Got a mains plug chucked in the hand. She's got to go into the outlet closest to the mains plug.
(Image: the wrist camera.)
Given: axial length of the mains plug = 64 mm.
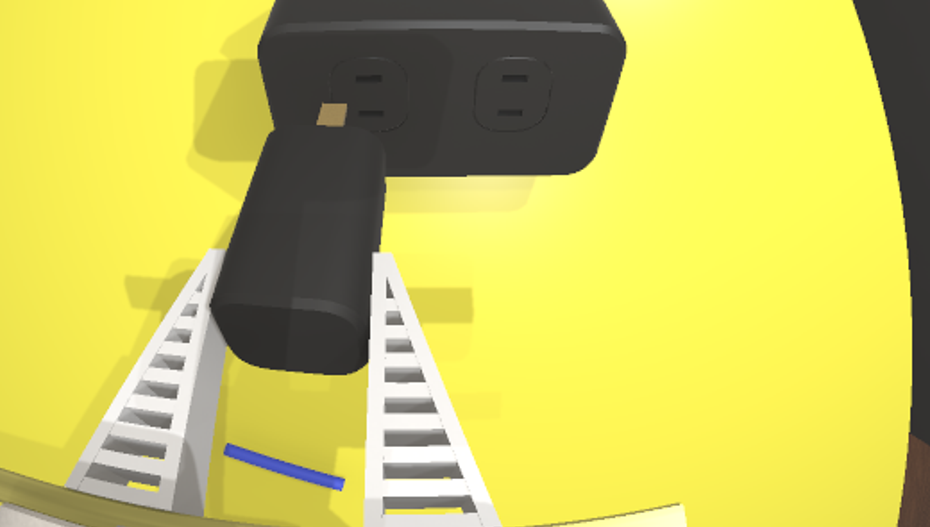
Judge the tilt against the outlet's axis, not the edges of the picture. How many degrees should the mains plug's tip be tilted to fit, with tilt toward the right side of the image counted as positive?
-3.1°
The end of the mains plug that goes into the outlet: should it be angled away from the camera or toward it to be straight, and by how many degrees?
Toward the camera, 4.1°
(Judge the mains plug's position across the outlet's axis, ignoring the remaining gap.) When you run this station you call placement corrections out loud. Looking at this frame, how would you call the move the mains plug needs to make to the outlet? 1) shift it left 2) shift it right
2
